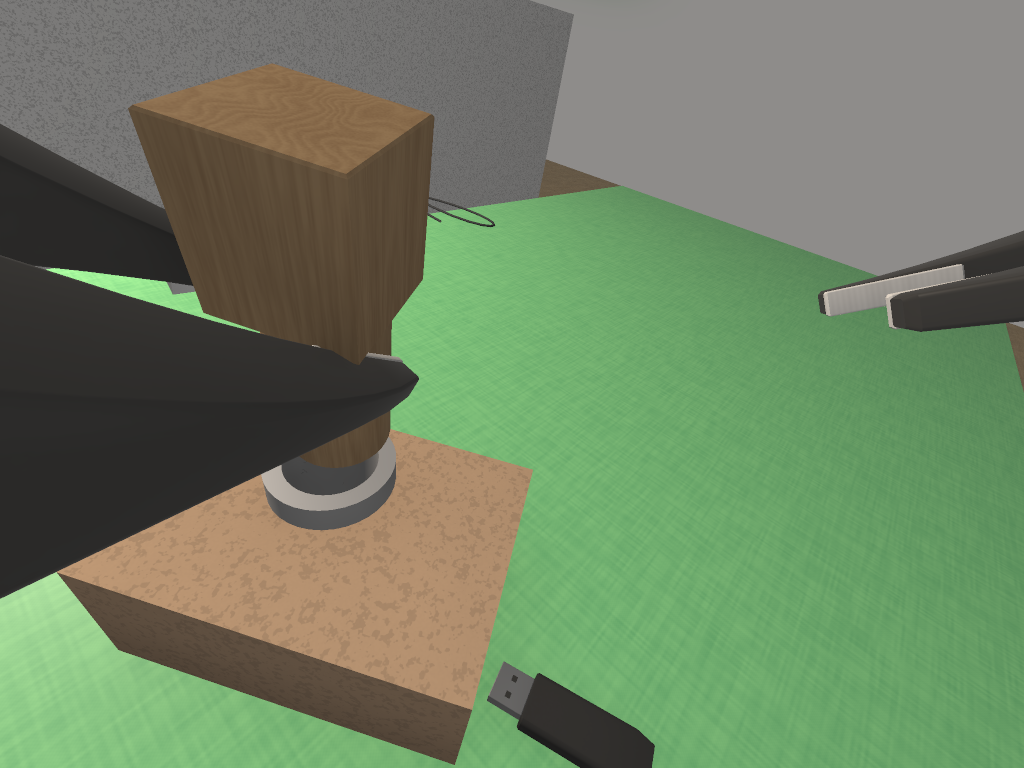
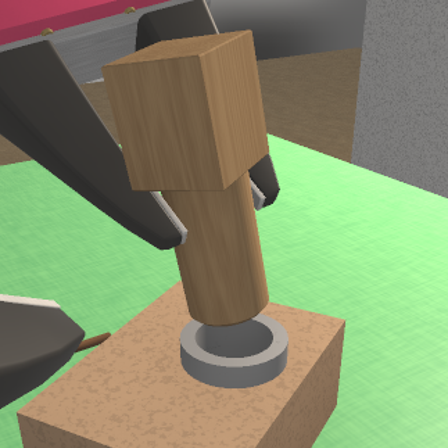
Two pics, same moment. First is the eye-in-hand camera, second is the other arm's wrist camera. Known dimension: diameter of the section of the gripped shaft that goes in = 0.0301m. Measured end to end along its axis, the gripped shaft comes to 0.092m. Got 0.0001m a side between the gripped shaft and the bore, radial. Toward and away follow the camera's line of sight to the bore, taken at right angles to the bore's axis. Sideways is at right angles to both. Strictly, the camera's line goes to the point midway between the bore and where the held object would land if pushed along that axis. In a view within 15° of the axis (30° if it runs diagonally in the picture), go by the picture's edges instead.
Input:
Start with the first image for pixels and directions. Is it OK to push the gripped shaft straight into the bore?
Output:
Not yet. Swing the gripped shaft's tail end 10° away from the camera, pivoting on its bottom. Move the gripped shaft 3.6 mm left and 2.1 mm away from the camera. Then guide it straight in.
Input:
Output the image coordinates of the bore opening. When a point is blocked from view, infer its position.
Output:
x=331, y=458
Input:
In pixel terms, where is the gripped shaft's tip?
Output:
x=341, y=430
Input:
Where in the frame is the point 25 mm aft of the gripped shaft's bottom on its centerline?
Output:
x=334, y=376
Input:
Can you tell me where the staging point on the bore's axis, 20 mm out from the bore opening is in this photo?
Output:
x=327, y=414
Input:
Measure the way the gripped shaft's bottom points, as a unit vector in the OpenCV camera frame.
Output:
[-0.20, 0.67, 0.72]
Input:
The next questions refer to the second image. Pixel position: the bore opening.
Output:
x=234, y=336
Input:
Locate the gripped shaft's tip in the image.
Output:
x=229, y=308
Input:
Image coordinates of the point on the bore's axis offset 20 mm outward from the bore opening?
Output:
x=234, y=290
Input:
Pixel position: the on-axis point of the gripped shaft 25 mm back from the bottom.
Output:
x=217, y=247
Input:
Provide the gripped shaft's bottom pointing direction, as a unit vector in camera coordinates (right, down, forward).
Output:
[0.18, 0.84, 0.50]
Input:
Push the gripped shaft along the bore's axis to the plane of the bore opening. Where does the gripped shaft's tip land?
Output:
x=229, y=341
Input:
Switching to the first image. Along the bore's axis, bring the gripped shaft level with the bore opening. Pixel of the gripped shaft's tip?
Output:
x=343, y=462
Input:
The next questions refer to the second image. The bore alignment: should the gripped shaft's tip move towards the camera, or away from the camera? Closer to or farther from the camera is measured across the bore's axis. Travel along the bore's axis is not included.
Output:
away
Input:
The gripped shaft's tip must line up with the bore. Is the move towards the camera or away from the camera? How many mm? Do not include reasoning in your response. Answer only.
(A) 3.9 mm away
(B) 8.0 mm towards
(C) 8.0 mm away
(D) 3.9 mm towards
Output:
A
